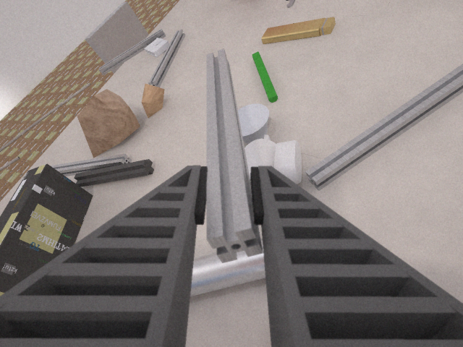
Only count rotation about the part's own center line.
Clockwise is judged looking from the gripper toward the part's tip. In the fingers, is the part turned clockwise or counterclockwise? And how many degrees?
counterclockwise, 19 deg
